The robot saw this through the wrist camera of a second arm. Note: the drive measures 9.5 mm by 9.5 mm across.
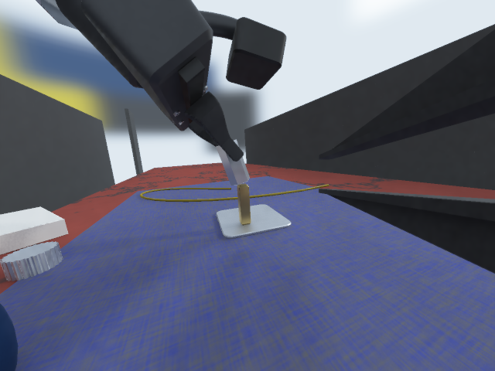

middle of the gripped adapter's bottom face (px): (240, 181)
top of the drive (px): (242, 184)
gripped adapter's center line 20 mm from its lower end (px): (233, 161)
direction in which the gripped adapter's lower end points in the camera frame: [0.32, 0.91, 0.27]
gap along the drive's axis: 3 mm
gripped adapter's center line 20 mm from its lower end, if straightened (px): (239, 160)
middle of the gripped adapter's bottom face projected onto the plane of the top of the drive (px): (240, 184)

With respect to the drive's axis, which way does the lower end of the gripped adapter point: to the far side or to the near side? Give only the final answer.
far side

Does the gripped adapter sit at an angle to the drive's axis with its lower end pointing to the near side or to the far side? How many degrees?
far side, 4.9°

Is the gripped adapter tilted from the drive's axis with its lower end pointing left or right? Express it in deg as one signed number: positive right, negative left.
15.9

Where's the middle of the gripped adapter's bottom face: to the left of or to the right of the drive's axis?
left

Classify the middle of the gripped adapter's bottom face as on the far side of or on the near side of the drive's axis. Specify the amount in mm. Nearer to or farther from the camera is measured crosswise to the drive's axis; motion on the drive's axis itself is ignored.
Unclear from this view: somewhere between 17 mm to the near side and 4 mm to the far side. I'd look again from closer, or from another side.

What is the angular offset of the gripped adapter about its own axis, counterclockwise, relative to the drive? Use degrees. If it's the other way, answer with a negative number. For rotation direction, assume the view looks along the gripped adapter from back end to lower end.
0.0
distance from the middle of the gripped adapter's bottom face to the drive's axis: 2 mm
